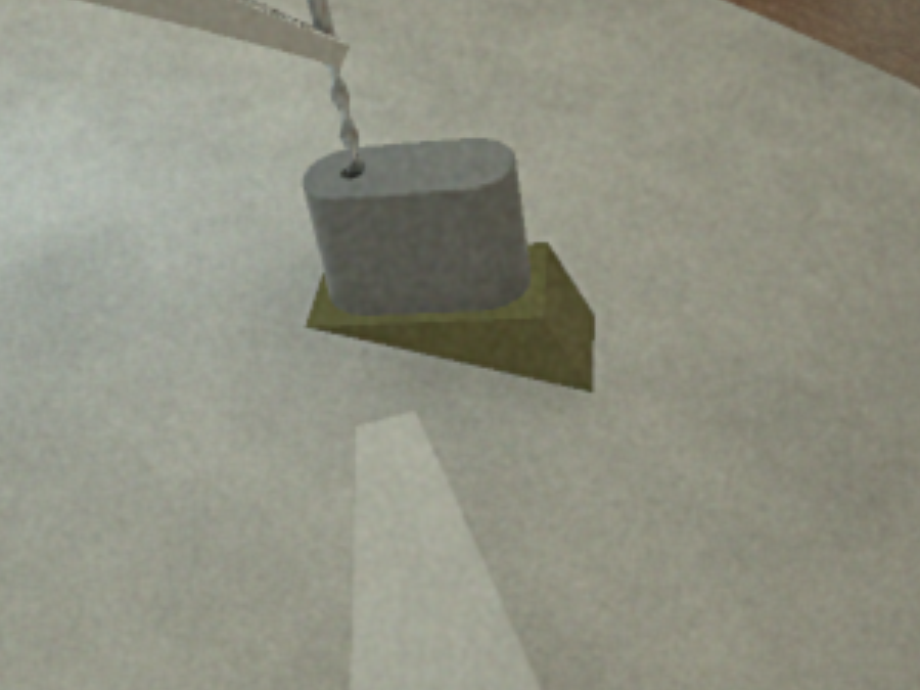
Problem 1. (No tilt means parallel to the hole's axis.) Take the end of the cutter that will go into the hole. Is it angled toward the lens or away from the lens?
Away from the lens
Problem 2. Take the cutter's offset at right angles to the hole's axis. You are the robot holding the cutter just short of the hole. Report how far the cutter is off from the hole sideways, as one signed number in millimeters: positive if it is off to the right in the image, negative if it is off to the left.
+1.0 mm
